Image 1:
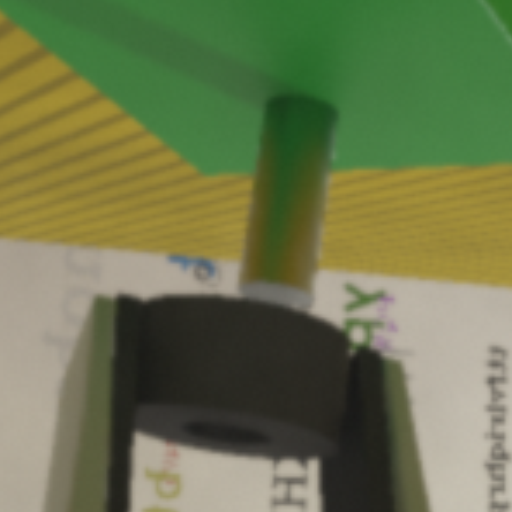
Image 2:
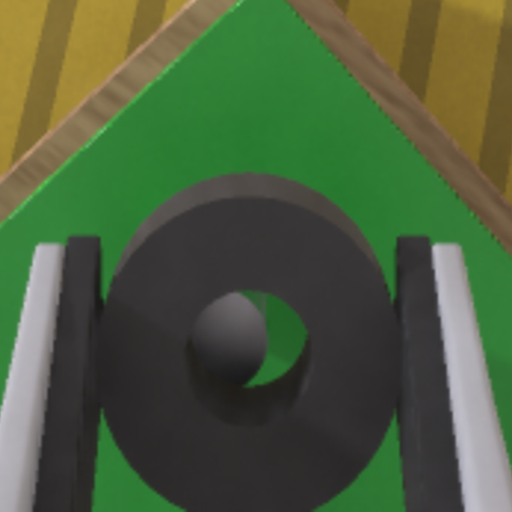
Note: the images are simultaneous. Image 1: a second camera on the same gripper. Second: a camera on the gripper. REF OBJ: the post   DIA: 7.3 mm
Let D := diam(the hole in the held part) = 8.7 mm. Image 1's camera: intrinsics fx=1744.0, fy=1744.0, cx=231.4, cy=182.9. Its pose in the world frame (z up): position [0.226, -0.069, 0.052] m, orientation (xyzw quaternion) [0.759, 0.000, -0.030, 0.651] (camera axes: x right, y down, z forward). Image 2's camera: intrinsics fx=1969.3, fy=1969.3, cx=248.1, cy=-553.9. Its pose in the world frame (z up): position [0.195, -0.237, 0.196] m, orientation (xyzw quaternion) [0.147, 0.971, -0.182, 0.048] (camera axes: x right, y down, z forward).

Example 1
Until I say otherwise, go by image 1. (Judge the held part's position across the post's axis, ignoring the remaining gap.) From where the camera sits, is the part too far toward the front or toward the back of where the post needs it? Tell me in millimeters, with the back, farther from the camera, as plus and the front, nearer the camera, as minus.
+1.4 mm

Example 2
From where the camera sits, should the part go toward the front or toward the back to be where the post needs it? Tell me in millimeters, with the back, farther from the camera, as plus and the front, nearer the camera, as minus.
-1.4 mm

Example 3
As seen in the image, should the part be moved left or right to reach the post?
Right

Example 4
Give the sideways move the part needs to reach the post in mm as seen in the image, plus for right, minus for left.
+2.6 mm
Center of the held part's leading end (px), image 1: [242, 326]
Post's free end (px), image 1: [275, 294]
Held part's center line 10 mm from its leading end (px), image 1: [226, 430]
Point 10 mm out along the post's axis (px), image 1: [260, 398]
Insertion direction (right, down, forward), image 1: [0.15, -0.93, 0.34]
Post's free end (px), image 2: [218, 340]
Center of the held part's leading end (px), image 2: [248, 322]
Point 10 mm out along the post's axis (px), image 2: [216, 378]
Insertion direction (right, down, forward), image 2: [0.00, 0.19, 0.98]
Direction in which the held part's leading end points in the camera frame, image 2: [0.00, 0.20, 0.98]
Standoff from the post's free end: 3.1 mm
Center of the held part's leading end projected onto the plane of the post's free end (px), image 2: [248, 311]
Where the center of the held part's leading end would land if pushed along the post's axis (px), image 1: [246, 295]

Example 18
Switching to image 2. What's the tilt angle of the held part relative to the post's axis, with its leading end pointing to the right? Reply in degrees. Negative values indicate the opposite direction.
0

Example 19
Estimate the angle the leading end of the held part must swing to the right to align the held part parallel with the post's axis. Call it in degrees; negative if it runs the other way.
0
